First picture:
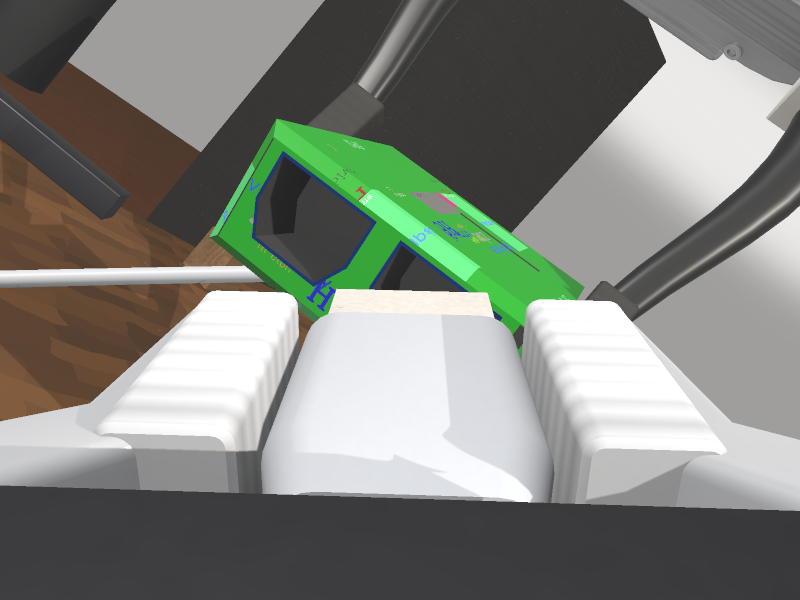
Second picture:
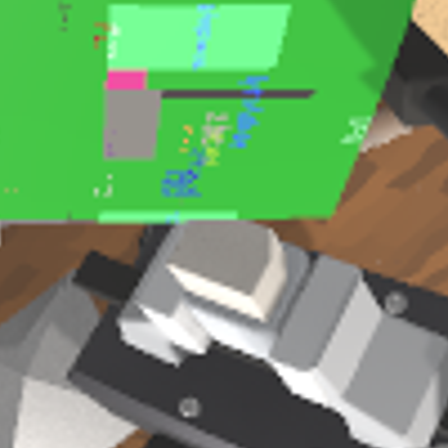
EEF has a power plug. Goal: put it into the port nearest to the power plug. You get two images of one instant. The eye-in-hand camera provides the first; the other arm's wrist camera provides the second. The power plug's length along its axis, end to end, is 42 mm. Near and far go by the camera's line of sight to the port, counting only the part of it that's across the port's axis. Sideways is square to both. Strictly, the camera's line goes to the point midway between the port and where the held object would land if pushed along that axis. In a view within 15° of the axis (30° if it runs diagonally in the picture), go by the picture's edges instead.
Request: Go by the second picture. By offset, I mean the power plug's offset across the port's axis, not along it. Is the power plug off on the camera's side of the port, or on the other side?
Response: the camera's side
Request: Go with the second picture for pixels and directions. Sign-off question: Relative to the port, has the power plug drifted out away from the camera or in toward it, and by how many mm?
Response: In toward the camera, 2.6 mm
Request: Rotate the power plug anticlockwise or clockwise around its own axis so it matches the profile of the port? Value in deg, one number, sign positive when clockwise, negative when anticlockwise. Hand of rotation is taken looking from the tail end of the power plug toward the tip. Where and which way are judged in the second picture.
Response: 32
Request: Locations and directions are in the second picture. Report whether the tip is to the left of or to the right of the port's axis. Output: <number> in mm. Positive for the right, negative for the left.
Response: 4.8
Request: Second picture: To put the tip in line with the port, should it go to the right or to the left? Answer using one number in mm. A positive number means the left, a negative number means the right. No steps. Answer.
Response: 4.8
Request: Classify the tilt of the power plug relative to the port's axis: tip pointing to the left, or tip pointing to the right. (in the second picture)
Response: left
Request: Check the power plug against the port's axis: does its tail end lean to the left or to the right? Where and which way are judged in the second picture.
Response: right
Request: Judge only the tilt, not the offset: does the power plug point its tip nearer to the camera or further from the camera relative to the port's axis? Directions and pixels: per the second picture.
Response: nearer
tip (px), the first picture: [410, 340]
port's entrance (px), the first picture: [423, 316]
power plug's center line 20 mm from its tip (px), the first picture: [408, 423]
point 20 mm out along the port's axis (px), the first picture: [380, 339]
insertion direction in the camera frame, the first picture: [0.32, -0.13, 0.94]
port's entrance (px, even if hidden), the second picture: [216, 168]
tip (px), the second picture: [224, 249]
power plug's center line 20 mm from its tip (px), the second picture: [249, 286]
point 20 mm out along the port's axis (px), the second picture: [204, 222]
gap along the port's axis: 23.7 mm
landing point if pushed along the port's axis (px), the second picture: [241, 187]
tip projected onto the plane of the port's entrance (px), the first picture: [456, 313]
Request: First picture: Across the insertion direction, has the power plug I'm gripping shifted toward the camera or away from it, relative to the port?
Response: It has shifted toward the camera.
